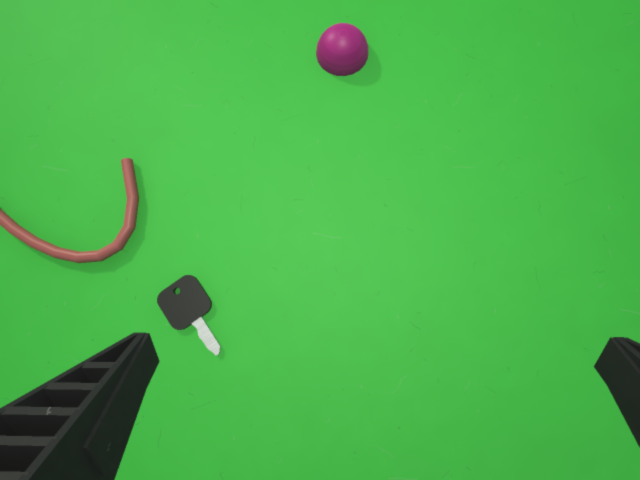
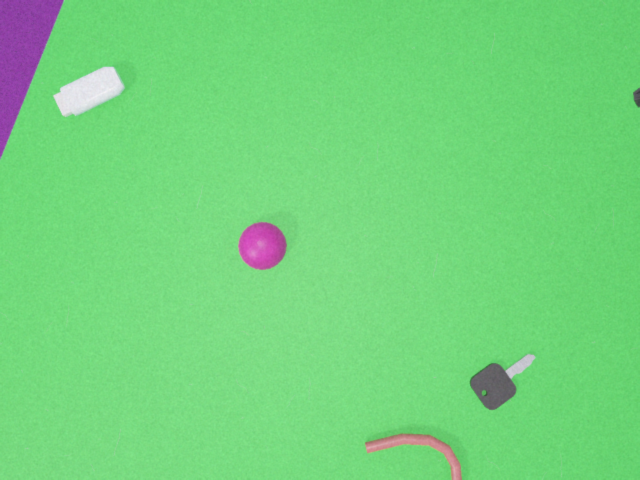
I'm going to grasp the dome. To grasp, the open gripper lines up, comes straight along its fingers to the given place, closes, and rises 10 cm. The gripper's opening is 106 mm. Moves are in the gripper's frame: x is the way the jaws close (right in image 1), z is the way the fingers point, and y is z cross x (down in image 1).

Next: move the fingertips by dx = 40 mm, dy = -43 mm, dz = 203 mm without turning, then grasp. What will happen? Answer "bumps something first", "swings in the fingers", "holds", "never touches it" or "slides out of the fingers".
bumps something first
